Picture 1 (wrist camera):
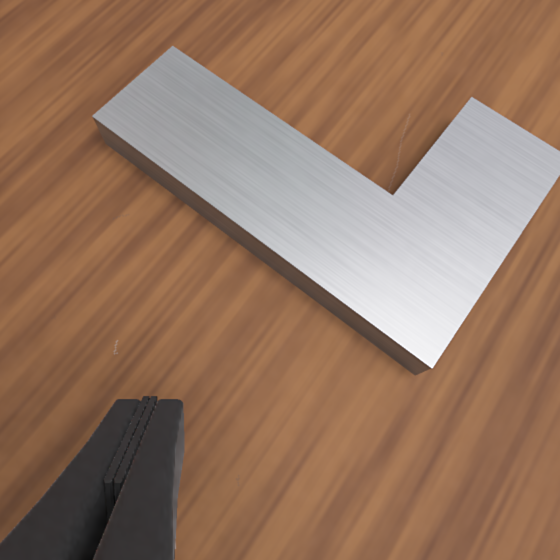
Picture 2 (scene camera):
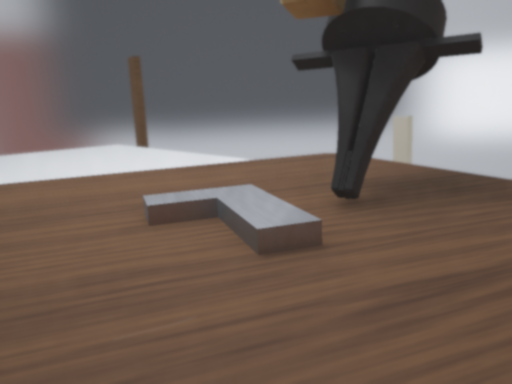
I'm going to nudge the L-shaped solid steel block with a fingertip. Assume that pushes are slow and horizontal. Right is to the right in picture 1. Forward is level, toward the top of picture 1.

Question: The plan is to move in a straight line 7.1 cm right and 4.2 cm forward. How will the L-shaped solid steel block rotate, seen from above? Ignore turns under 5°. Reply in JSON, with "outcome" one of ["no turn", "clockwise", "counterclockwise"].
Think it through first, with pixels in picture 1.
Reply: The push goes from [151, 423] to [455, 246].
In picture 1, it goes mostly right.
The center of mass is at [339, 197].
The push's line passes below the center of mass.
Pushing right, below the center of mass, turns it counterclockwise.
Answer: {"outcome": "counterclockwise"}

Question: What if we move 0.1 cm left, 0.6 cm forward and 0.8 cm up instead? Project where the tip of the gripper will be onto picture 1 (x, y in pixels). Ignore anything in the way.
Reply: [141, 392]
